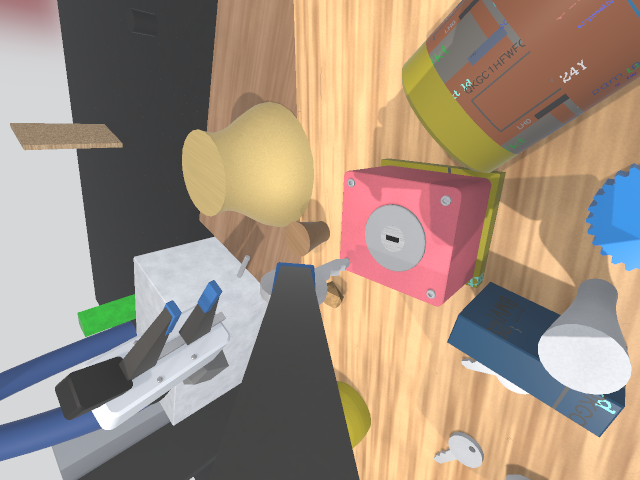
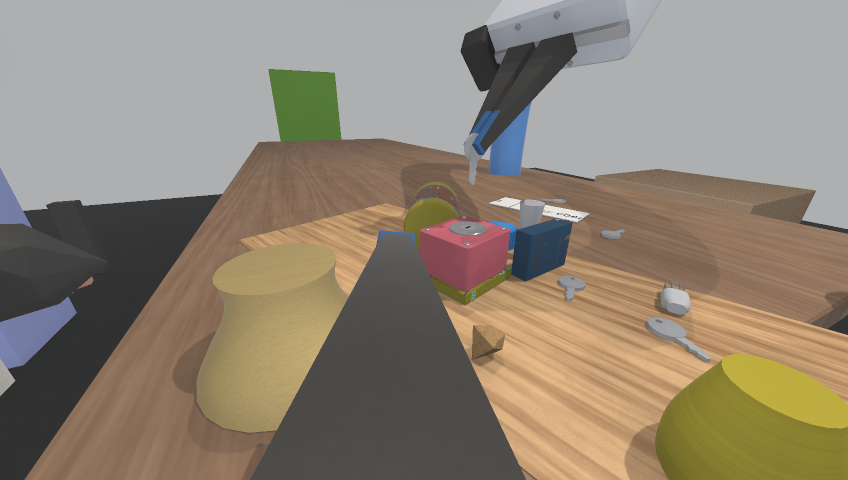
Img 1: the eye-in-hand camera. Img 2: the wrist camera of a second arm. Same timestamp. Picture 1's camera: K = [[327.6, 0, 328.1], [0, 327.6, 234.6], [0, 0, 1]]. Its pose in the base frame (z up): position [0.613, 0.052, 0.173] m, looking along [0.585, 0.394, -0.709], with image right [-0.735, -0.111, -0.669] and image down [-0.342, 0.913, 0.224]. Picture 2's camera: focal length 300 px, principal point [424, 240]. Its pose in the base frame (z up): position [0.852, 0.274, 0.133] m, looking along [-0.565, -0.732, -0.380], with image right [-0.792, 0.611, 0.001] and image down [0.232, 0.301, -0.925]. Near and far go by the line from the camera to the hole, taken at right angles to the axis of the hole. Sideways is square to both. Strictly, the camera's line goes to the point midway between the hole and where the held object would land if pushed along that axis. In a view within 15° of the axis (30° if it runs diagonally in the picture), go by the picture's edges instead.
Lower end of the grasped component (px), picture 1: [347, 262]
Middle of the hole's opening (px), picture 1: [392, 238]
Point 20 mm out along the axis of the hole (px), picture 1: [366, 250]
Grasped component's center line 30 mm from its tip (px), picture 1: [290, 289]
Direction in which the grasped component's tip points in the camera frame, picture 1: [0.63, -0.21, 0.75]
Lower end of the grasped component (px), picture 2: [472, 184]
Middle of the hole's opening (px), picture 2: [467, 227]
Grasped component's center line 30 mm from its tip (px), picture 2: [475, 145]
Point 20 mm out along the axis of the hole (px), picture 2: [469, 204]
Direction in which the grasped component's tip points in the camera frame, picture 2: [-0.02, 0.94, 0.33]
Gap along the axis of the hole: 35.7 mm
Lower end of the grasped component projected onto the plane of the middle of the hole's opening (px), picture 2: [469, 226]
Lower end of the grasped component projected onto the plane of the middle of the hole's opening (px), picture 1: [397, 240]

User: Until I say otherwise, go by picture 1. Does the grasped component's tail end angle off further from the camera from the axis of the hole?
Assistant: No

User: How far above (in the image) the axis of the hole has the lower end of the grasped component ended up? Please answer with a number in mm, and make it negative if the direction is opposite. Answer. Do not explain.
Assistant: -1.3

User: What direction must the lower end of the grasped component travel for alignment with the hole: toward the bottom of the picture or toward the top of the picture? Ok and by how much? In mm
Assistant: Up, 1.3 mm

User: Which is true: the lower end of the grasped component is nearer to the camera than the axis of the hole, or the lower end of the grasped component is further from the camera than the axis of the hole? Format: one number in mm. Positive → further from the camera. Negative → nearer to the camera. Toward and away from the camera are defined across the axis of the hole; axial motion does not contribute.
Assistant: -2.0

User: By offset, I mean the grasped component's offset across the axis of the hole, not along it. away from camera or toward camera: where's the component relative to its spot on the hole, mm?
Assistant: toward camera, 2.0 mm
